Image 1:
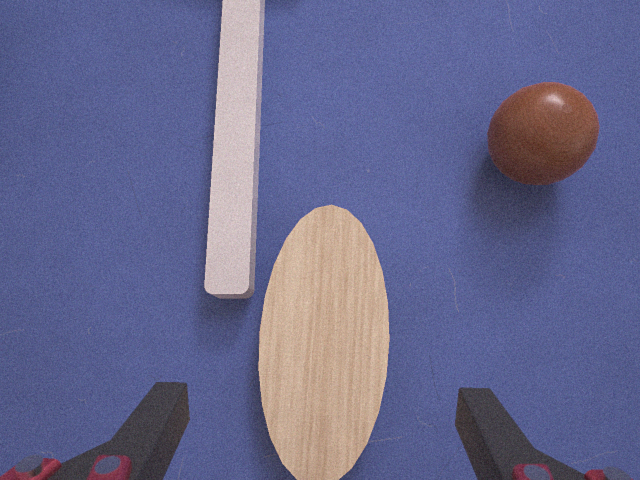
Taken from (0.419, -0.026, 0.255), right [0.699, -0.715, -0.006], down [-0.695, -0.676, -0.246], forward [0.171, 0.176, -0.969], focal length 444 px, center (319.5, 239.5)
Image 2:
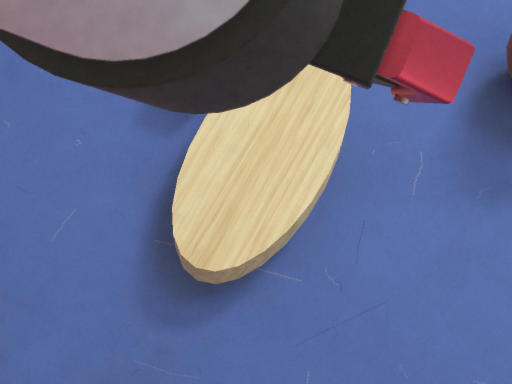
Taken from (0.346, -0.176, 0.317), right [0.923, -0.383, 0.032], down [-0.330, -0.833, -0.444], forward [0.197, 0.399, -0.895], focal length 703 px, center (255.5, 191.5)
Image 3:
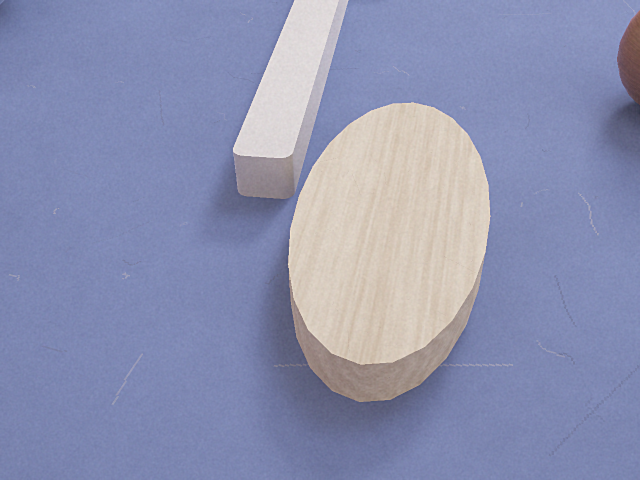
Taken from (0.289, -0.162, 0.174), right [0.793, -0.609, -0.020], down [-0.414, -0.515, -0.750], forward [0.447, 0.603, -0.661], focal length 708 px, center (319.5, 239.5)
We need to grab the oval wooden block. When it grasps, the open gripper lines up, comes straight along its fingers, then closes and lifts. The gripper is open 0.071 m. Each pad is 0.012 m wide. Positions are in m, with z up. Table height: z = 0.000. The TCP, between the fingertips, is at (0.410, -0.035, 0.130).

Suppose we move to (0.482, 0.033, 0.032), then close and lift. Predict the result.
The fingers miss it, and close on air.

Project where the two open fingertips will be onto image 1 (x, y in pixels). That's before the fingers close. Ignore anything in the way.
(259, 184) and (392, 186)

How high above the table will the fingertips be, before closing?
0.032 m

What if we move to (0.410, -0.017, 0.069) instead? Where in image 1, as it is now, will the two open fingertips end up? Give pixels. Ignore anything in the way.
(202, 352) and (377, 355)

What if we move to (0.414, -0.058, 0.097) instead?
(273, 433) and (489, 438)
